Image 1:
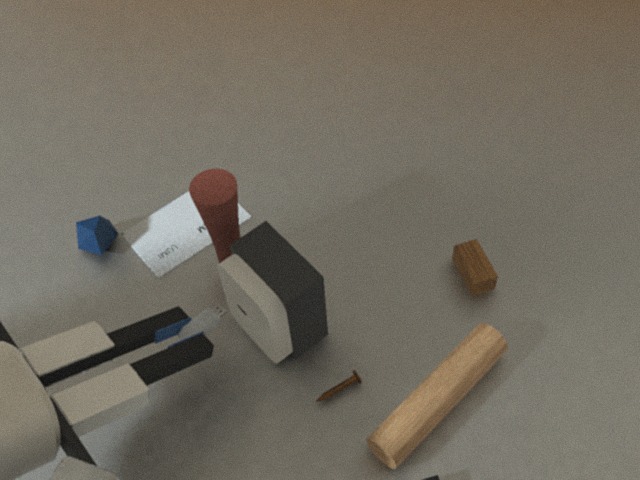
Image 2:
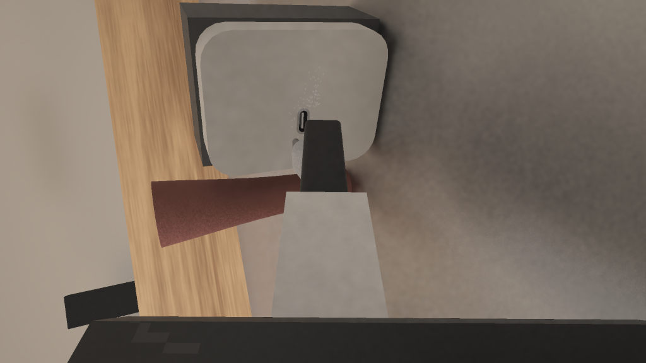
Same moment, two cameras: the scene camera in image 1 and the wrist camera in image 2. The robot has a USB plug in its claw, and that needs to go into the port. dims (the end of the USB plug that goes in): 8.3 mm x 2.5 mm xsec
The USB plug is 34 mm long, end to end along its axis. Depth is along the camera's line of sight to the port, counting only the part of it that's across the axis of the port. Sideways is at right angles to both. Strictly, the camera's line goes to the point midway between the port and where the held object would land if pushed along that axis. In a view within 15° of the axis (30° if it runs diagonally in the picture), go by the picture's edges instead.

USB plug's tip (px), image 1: (223, 307)
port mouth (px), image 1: (242, 310)
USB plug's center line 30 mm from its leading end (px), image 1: (187, 336)
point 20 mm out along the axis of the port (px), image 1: (217, 327)
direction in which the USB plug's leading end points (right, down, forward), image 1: [0.73, -0.59, 0.35]
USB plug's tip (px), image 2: (295, 148)
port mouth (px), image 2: (303, 121)
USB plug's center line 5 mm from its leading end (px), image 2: (300, 153)
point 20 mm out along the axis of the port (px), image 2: (322, 144)
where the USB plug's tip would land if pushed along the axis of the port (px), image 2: (287, 137)
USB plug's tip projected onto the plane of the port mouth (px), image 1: (235, 299)

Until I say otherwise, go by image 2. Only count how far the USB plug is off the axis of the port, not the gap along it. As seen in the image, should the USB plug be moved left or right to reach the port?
Right

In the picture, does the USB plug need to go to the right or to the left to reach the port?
It needs to go to the right.

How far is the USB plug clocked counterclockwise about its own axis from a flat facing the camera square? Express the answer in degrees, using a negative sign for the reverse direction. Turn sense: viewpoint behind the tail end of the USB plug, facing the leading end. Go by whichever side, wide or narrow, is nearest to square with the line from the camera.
-33.2

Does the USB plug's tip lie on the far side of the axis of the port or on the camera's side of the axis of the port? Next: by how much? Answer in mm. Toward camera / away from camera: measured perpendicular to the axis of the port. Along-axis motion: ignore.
far side, 1.4 mm

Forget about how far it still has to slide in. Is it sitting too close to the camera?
No

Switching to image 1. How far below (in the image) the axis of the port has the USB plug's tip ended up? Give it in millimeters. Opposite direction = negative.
-8.4

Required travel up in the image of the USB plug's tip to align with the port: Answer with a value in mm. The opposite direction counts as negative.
-8.4
